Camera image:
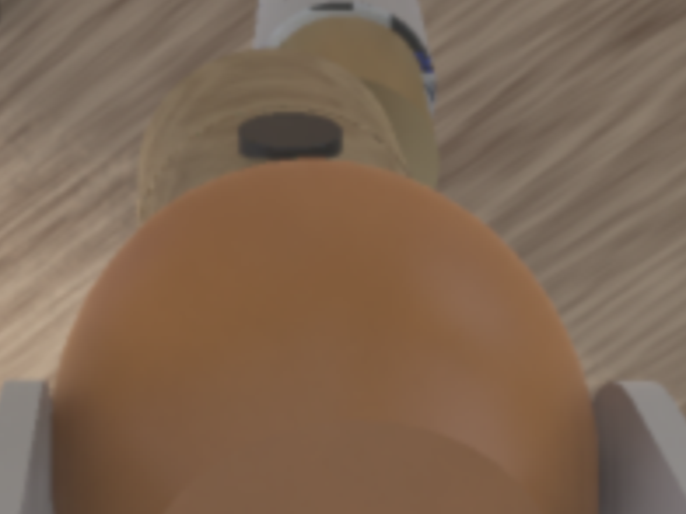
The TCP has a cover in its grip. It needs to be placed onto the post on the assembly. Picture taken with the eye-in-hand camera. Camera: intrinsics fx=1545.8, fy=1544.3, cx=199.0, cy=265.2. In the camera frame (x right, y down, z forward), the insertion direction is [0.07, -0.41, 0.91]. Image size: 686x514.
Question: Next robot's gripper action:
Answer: Tilt the cover's rear end 5.4 degrees to the left, pivoting on its leading end. Shift the cover 9.0 mm to the right. Then slide it straight on.

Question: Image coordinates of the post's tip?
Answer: (346, 166)

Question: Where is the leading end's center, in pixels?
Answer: (267, 171)

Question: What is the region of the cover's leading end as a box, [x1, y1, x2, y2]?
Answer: [138, 47, 396, 287]

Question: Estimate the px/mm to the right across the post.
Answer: 8.7

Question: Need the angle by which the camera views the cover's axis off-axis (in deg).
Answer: 22.1

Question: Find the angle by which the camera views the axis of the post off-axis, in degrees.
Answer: 20.9

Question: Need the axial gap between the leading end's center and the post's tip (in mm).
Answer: 1.5

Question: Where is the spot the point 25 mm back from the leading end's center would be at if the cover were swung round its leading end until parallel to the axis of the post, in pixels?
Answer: (261, 261)

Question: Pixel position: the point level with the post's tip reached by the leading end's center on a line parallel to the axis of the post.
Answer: (268, 167)
